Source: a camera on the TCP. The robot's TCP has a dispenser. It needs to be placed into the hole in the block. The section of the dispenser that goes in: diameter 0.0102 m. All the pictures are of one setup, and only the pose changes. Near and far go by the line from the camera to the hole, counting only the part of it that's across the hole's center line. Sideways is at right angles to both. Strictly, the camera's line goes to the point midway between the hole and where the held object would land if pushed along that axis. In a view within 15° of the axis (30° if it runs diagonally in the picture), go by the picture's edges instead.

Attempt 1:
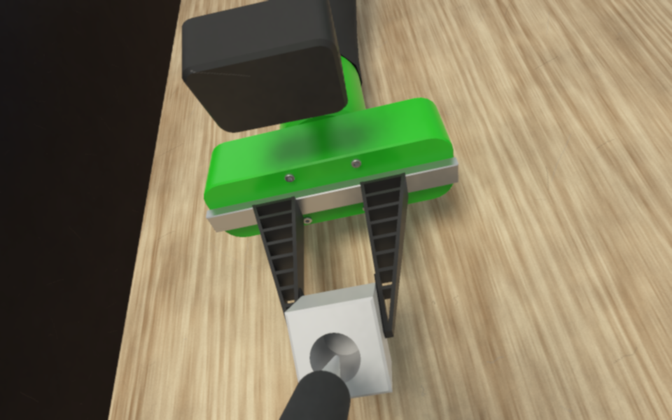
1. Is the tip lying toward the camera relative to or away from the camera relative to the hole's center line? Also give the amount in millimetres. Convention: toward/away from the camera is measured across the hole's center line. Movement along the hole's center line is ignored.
Toward, 1 mm

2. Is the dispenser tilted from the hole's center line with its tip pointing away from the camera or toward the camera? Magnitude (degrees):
0°

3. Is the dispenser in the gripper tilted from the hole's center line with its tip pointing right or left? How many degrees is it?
0°

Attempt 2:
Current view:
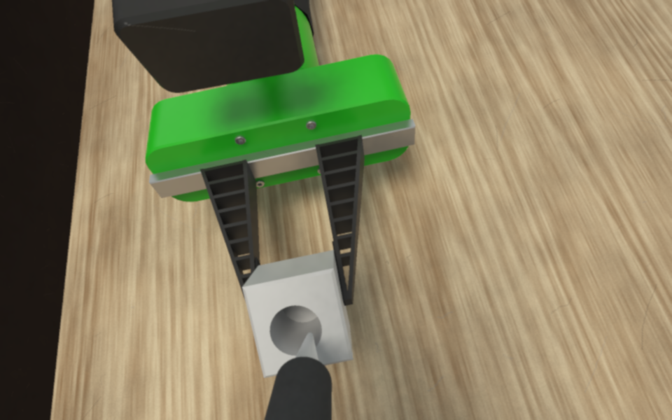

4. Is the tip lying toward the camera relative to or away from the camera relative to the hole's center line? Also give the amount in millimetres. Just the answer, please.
Away, 1 mm

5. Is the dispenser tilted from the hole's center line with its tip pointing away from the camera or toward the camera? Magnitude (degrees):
0°

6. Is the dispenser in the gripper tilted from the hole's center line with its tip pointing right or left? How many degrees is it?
0°

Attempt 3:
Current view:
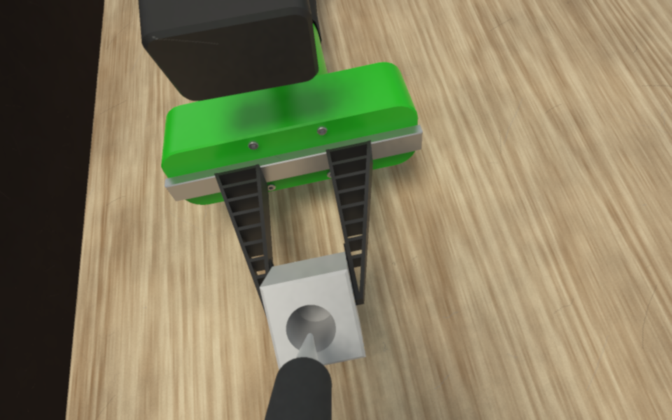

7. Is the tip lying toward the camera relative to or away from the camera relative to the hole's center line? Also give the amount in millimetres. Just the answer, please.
0 mm

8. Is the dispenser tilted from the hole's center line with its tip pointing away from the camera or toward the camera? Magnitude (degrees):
0°

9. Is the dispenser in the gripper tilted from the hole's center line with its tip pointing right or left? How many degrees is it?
0°

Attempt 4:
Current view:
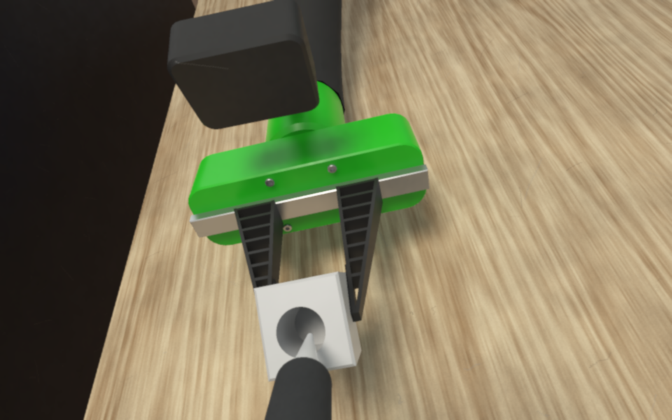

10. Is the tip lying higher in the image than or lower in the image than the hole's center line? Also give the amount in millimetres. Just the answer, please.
Lower, 1 mm

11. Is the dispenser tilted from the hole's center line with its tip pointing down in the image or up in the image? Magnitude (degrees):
Up, 14°

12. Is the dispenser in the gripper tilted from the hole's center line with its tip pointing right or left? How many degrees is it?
Left, 7°

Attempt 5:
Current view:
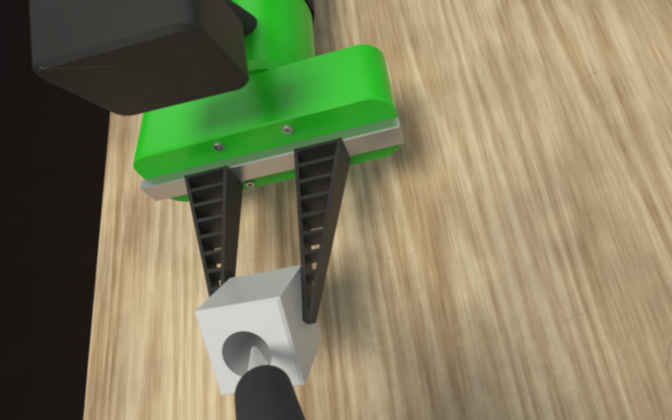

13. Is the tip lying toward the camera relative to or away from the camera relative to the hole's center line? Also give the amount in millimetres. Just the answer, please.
Toward, 5 mm

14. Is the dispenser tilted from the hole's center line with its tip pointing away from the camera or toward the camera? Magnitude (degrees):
Away, 22°

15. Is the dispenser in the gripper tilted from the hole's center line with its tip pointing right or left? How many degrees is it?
Left, 15°

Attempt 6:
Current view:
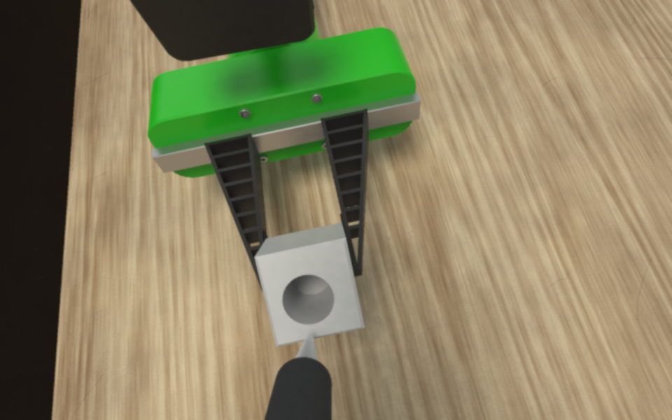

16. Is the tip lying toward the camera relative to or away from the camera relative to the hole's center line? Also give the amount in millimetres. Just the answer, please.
Away, 12 mm

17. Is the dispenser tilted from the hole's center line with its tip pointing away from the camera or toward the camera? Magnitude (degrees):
Away, 2°

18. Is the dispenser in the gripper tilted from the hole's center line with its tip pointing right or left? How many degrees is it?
Right, 2°
